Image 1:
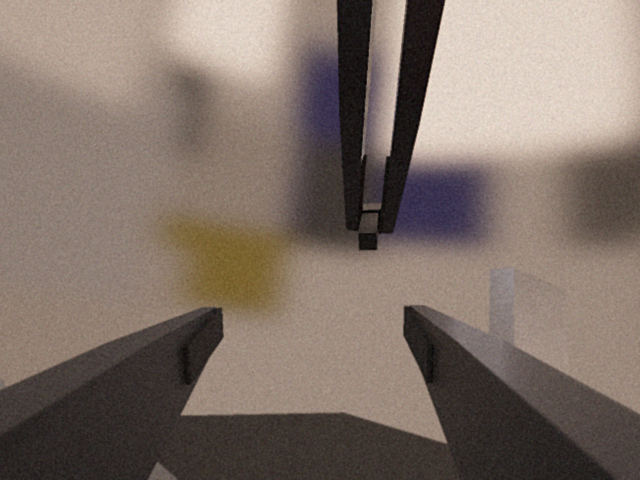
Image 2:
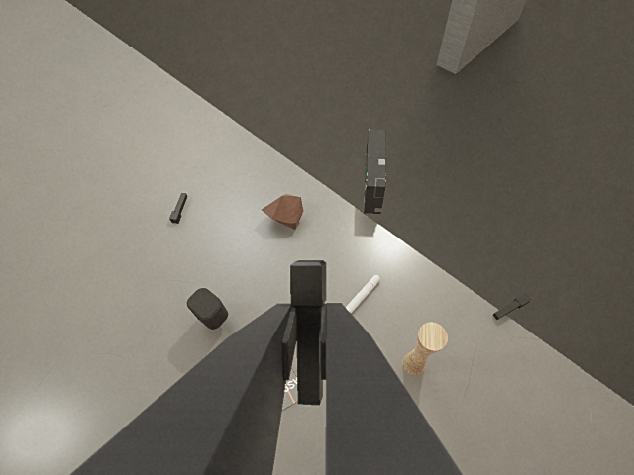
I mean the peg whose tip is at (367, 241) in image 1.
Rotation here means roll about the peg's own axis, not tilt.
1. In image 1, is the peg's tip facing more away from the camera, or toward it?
toward
